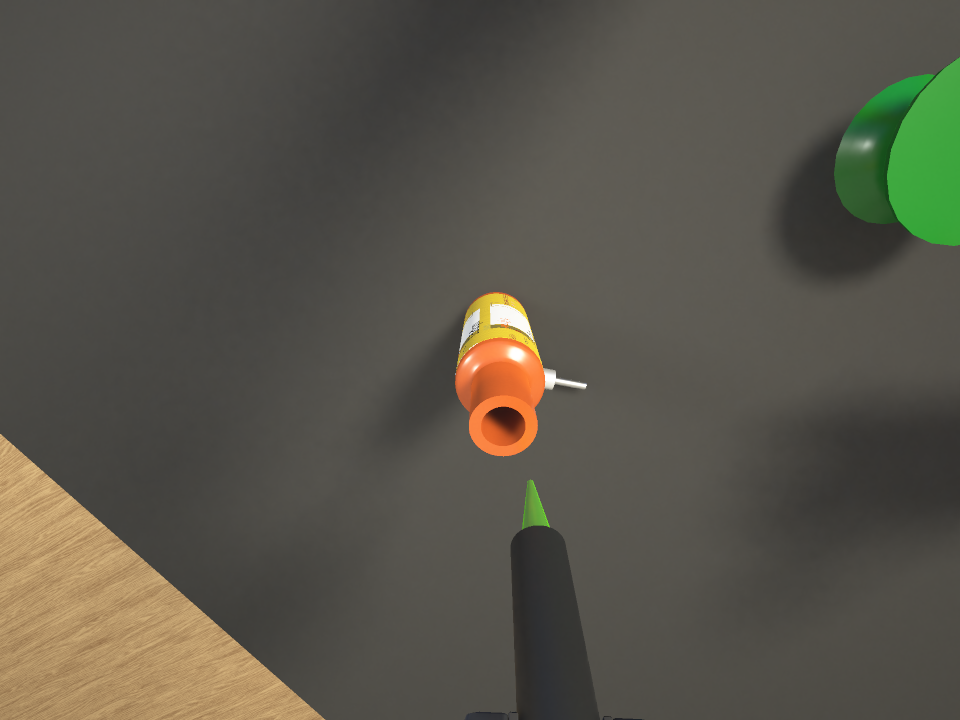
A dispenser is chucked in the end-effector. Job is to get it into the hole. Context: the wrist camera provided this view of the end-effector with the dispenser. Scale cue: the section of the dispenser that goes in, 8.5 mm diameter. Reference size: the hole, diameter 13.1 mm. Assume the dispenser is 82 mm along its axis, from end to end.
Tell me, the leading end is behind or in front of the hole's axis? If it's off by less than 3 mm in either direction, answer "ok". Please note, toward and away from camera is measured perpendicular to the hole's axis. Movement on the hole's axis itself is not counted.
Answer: Behind
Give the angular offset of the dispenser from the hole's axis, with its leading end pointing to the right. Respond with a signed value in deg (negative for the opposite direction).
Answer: 1
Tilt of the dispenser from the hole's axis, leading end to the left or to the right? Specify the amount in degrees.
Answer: 1 deg right
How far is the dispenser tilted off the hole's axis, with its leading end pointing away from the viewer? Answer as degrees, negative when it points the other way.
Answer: 1
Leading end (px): (530, 482)
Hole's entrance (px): (503, 426)
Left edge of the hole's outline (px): (481, 429)
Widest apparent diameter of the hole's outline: 45 px
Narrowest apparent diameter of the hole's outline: 39 px
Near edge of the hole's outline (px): (500, 406)
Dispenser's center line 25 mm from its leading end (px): (537, 542)
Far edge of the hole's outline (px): (505, 445)
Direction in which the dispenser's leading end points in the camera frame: [0.03, -0.36, 0.93]
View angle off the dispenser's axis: 35 deg
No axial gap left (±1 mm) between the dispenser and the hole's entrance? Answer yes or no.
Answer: No
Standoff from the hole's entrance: 4.7 mm
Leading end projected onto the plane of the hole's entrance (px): (529, 472)
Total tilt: 2 deg
